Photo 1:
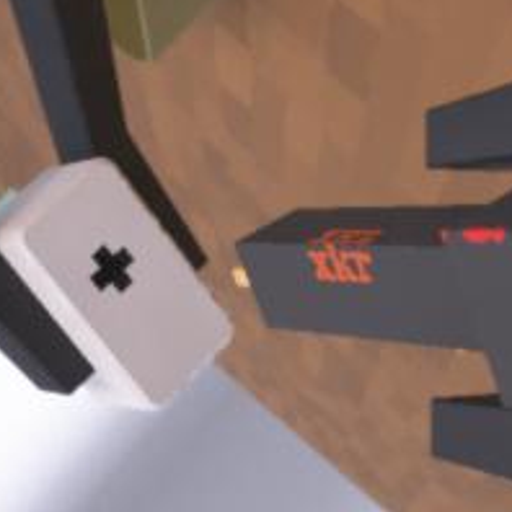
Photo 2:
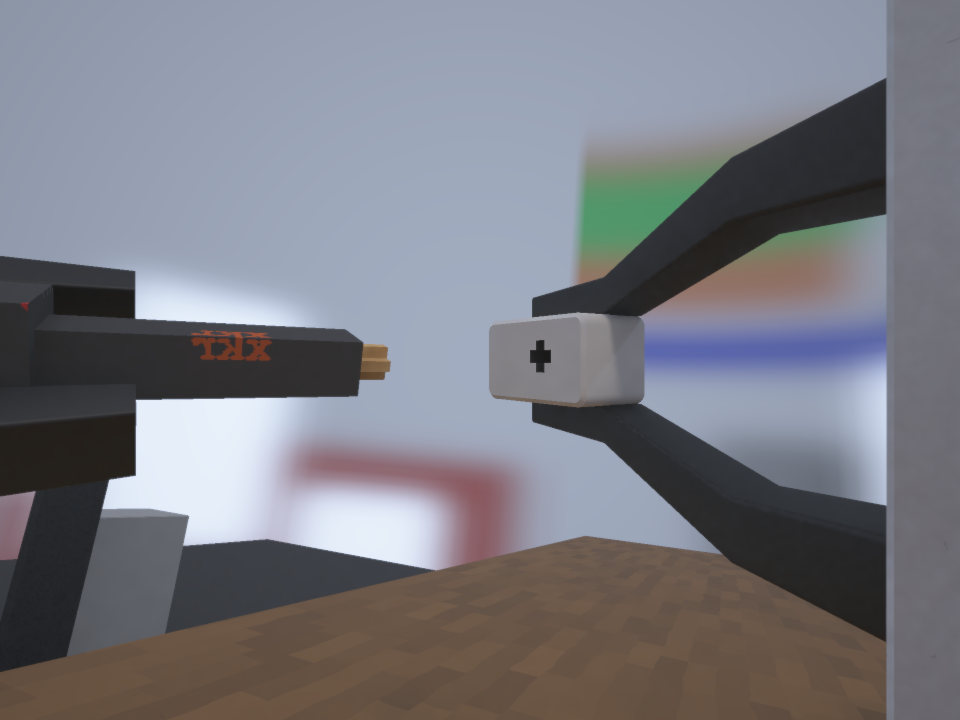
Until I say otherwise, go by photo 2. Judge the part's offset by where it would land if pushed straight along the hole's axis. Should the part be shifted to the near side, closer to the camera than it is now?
Yes
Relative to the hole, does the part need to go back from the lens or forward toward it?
Forward toward the lens, 1.4 mm.
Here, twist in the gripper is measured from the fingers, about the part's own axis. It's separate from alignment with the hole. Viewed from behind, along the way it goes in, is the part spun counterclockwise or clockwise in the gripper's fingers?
counterclockwise
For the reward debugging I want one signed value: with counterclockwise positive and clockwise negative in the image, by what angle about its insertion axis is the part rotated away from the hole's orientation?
-15°
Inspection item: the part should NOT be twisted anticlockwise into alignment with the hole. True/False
False
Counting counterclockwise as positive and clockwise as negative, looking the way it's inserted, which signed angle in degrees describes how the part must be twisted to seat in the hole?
15°
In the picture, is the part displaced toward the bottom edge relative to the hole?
Yes
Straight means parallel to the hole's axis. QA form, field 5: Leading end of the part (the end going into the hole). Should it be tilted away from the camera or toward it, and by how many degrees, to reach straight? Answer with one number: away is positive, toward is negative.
2°
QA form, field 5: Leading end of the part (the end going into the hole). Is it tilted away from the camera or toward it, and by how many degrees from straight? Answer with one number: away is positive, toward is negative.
-2°
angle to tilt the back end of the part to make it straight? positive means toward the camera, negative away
+2°
